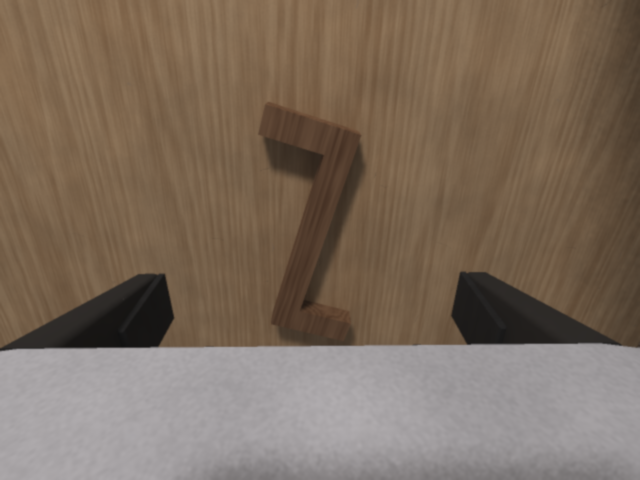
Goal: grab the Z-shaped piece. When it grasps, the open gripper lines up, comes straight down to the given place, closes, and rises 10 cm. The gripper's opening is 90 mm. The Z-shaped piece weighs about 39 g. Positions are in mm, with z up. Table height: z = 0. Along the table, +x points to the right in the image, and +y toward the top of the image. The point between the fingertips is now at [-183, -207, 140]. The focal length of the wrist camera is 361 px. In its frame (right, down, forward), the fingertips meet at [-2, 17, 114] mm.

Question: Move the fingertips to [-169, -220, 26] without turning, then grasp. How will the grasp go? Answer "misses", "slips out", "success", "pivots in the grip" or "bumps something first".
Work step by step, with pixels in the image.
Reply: Open fingertips: [262, 207] and [408, 206]
Their height above the table: 26 mm
Way in: clear.
Between the pads: nothing. They close 10 mm short of it.
Answer: misses
